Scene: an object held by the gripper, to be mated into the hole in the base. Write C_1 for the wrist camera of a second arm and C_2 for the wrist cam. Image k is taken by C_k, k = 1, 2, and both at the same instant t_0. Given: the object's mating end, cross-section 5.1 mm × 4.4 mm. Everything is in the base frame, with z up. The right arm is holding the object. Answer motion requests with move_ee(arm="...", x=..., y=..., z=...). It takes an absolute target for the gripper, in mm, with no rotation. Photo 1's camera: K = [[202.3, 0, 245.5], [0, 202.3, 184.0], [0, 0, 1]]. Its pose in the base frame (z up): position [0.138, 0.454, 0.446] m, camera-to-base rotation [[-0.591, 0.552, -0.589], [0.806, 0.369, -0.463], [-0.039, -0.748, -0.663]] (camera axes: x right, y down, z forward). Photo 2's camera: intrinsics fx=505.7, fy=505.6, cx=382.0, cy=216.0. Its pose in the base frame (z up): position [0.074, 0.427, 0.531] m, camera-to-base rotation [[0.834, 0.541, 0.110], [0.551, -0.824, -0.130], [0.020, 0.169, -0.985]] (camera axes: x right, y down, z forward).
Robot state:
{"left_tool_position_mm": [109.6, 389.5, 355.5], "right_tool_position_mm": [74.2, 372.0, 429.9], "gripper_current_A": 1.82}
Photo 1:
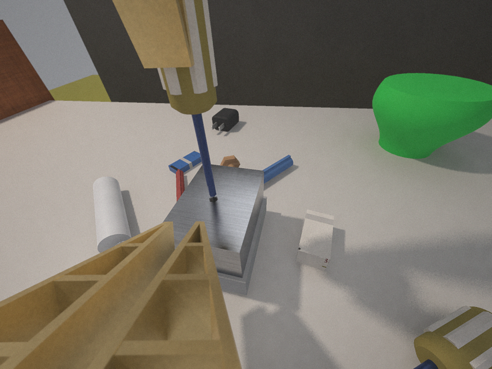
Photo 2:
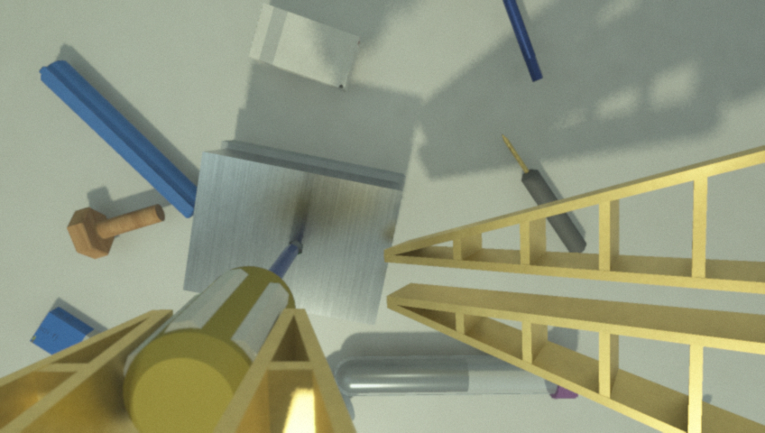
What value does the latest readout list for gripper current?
1.82 A

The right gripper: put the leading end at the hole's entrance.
move_ee(arm="right", x=74.6, y=372.3, z=426.2)
